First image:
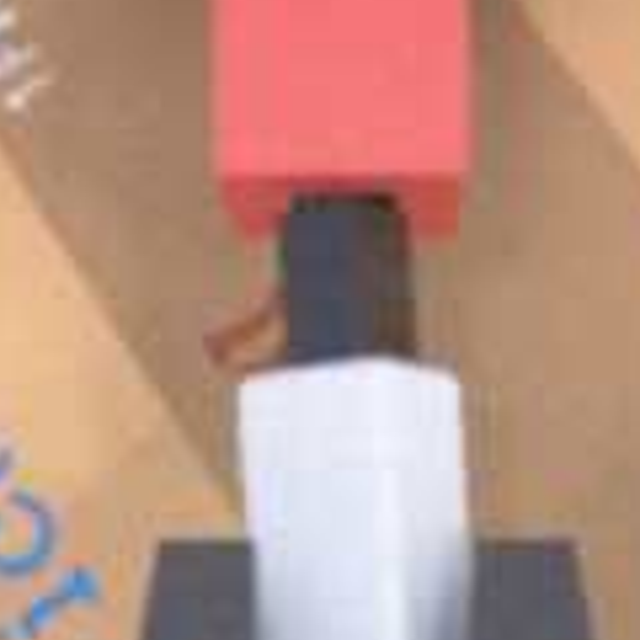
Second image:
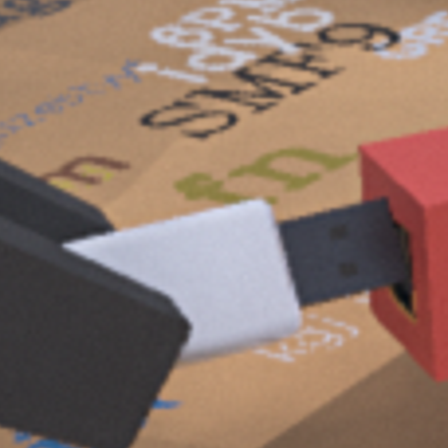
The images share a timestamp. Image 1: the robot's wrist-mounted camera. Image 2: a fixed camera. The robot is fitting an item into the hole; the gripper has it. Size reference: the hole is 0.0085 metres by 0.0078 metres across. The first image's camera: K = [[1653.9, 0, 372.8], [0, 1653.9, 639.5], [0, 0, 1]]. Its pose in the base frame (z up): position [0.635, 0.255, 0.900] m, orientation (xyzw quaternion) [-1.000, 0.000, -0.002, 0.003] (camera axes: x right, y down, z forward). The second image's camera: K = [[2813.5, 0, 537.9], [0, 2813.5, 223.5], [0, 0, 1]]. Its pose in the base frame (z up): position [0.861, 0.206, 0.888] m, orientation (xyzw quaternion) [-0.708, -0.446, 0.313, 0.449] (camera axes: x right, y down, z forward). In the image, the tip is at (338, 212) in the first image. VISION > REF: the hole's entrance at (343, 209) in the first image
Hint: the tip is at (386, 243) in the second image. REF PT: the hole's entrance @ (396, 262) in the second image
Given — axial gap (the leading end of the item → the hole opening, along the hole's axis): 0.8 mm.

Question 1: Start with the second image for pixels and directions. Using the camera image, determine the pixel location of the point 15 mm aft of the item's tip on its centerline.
(237, 279)
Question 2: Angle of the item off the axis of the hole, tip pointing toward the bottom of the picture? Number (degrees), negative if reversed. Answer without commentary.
-2
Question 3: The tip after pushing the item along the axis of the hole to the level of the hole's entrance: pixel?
(394, 241)
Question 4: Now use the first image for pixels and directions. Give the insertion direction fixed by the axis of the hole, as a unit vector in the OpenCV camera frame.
[0.00, -1.00, 0.01]
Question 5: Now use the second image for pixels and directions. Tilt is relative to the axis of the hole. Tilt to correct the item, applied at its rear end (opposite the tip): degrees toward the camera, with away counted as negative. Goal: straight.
-3°
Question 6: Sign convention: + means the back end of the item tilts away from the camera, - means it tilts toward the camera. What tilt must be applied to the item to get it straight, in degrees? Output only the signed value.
+3
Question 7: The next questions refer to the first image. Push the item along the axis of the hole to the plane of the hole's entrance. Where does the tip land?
(338, 201)
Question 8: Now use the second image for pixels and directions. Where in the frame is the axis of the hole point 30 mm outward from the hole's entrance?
(87, 329)
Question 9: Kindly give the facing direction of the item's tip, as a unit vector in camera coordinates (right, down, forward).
[0.89, -0.22, 0.41]
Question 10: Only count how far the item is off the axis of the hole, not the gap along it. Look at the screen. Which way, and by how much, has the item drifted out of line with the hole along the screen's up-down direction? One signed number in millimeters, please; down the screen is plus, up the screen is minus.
-1.9 mm
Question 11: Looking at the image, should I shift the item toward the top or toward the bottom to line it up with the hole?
Shift it toward the bottom of the image.
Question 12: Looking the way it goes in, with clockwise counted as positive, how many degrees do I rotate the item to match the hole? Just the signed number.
+30
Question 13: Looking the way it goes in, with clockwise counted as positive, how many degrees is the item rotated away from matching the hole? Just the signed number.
-30
